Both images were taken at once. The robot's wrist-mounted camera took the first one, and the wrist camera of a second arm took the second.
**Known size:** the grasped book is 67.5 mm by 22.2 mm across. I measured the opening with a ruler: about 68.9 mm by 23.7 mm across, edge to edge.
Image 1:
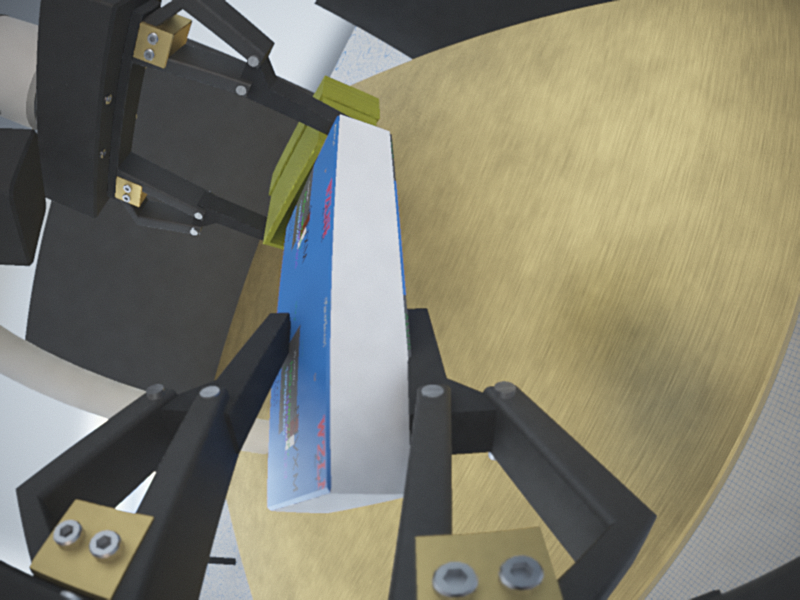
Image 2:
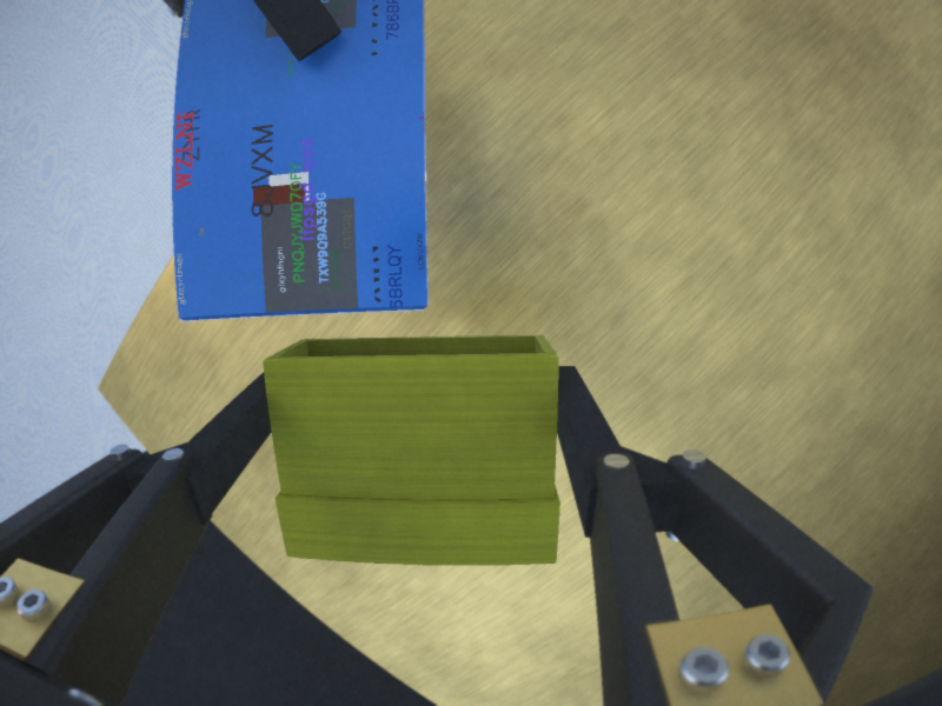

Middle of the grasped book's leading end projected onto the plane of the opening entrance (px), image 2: (308, 349)
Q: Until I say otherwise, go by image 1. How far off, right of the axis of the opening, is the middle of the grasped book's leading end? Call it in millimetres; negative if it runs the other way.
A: +8
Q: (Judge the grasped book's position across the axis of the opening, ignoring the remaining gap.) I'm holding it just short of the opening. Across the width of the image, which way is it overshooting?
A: To the right.
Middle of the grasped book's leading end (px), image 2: (305, 310)
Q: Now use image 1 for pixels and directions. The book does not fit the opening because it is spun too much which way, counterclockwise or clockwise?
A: counterclockwise
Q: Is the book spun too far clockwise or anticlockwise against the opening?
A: anticlockwise
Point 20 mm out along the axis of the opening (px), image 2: (409, 272)
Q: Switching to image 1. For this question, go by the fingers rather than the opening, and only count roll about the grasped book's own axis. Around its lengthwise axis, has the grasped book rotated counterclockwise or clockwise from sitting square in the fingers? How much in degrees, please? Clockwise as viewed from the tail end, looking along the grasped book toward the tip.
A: Clockwise, 29°
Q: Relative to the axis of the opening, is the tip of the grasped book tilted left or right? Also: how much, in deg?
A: 0°
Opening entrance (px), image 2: (412, 346)
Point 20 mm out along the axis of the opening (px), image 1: (311, 240)
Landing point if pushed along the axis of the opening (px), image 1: (334, 166)
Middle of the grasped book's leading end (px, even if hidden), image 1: (333, 183)
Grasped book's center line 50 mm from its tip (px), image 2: (300, 128)
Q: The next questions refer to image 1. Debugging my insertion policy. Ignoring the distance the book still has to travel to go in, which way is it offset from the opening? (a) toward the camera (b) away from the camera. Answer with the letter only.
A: a
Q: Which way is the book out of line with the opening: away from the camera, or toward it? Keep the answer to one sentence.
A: It is out of line toward the camera.
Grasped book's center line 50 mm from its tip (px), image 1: (328, 279)
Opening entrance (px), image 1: (314, 208)
